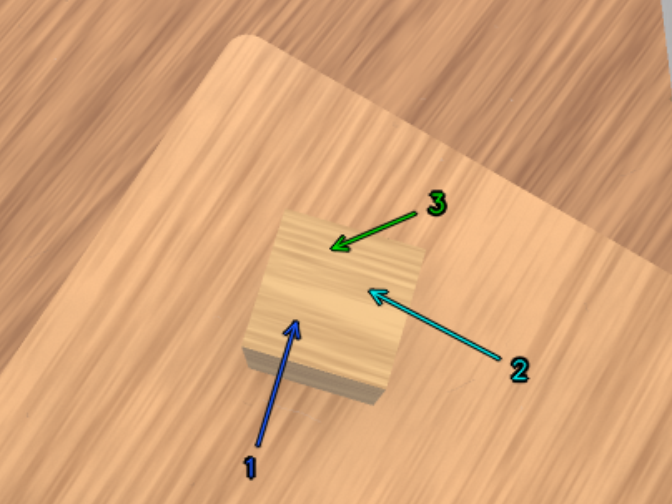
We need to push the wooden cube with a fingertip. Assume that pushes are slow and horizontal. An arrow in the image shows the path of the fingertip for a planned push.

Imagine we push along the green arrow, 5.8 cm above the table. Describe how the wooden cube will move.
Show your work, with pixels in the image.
The push goes from [414, 213] to [333, 248].
In the image, it goes mostly left.
The center of mass is at [331, 312]. Projected to the push's height, it's at [334, 299].
The push's line passes above the center of mass.
Pushing left, above the center of mass, turns it counterclockwise.
Answer: It slides, and turns counterclockwise by about 20° (seen from above).
